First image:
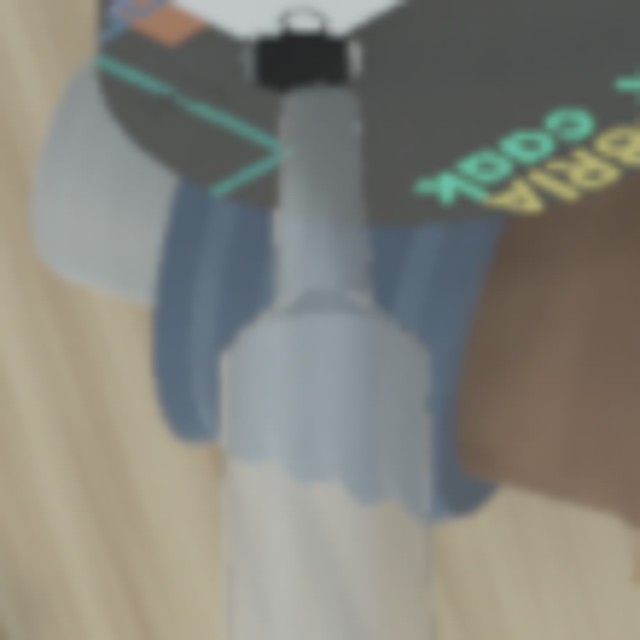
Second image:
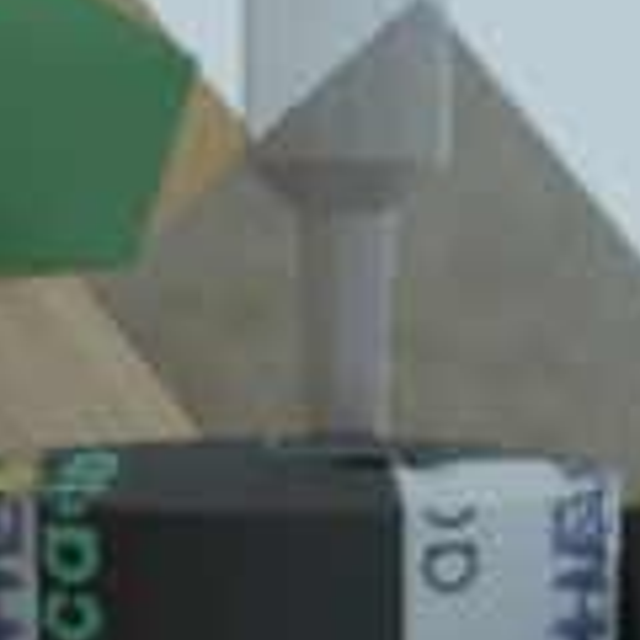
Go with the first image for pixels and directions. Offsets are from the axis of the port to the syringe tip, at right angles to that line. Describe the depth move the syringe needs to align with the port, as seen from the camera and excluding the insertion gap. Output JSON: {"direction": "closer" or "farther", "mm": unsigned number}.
{"direction": "closer", "mm": 2}
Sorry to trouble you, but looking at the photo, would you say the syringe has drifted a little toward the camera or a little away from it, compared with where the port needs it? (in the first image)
away
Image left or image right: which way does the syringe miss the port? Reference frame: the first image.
Image right
